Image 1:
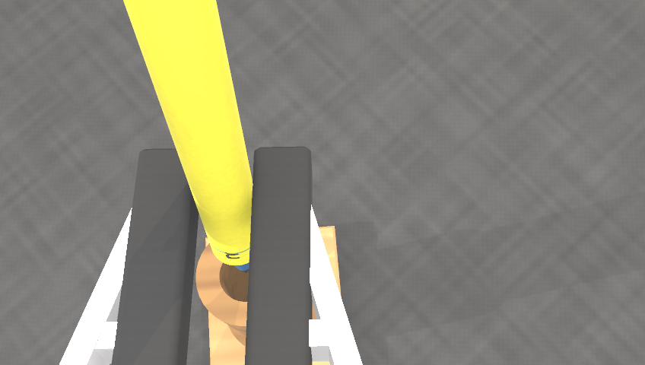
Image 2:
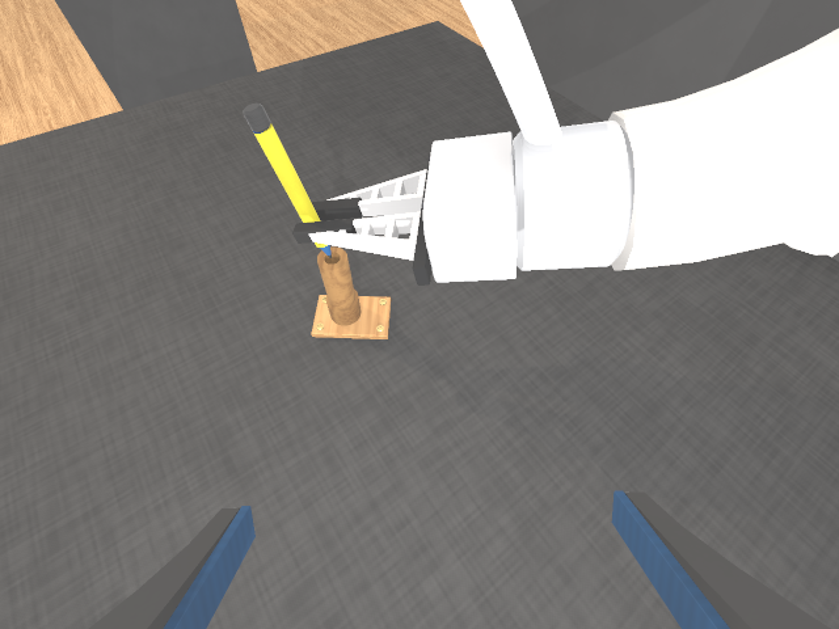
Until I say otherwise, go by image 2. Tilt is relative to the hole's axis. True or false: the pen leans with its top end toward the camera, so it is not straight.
False

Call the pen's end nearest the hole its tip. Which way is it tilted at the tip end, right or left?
right

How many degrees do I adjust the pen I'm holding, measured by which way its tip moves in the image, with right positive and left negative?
-11°

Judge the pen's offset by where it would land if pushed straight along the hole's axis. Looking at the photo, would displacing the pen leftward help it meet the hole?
No
